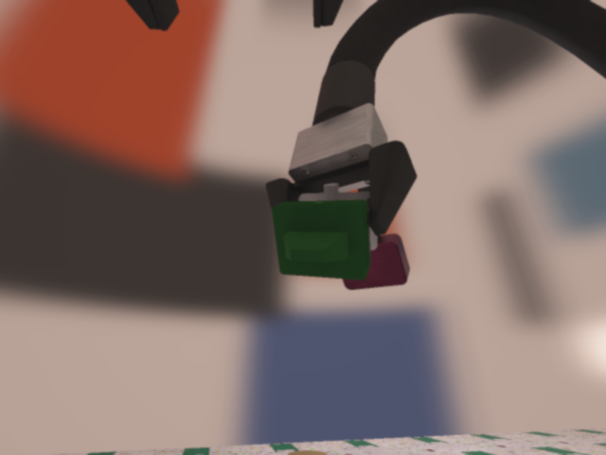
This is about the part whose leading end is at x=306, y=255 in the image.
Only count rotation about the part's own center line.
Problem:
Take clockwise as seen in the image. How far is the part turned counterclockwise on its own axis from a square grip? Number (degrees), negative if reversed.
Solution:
-14

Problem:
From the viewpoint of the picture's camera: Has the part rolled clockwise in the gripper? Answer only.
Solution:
yes

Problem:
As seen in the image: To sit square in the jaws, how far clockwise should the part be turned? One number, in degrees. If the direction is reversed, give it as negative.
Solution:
-14

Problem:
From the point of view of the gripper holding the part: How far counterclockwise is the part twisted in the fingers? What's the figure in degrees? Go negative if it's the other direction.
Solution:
+14
